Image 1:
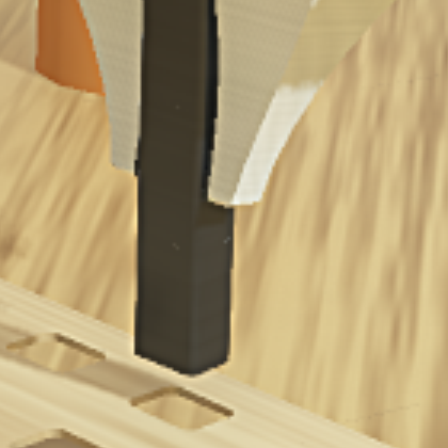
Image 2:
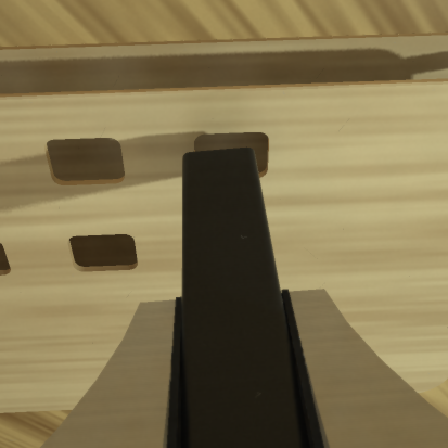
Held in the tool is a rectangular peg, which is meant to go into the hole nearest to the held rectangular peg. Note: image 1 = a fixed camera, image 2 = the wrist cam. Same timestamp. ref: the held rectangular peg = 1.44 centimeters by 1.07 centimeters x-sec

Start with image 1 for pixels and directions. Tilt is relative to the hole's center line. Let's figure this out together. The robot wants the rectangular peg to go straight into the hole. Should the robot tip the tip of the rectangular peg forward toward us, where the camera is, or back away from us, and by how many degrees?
Forward toward us, 2 degrees.
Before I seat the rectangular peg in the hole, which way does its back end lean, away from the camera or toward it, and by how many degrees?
Toward the camera, by 2 degrees.
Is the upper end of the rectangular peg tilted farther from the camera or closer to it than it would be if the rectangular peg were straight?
closer
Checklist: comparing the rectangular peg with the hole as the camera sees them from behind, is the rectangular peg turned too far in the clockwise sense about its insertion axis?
No
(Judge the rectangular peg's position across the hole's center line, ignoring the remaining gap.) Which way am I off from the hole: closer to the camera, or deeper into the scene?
Deeper into the scene.
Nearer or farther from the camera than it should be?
farther
